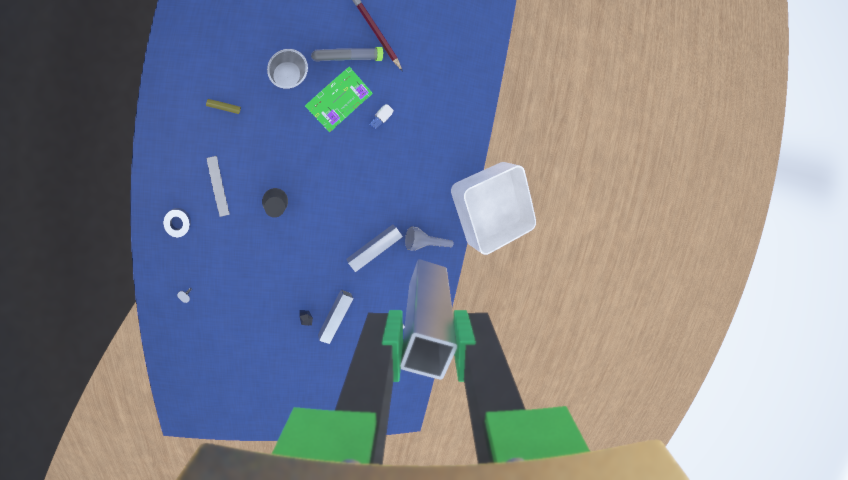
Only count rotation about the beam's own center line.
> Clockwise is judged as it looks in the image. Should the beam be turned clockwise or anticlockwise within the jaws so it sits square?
Anticlockwise
